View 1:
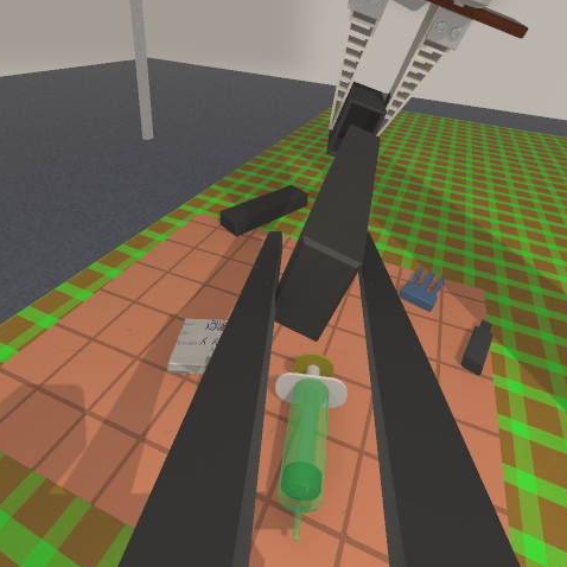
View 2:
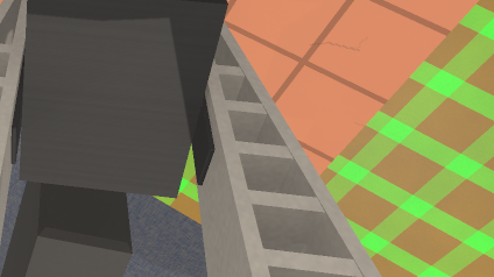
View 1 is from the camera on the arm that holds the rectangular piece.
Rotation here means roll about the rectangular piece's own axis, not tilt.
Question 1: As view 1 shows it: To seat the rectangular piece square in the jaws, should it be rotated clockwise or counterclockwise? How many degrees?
22.7° counterclockwise
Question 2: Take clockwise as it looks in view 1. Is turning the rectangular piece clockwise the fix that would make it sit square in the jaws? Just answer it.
no
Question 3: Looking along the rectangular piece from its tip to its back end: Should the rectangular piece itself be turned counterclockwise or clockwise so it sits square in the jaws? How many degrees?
22.7° clockwise
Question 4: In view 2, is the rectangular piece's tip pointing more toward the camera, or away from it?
toward
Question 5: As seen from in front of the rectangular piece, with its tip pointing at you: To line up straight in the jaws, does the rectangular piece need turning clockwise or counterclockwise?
clockwise
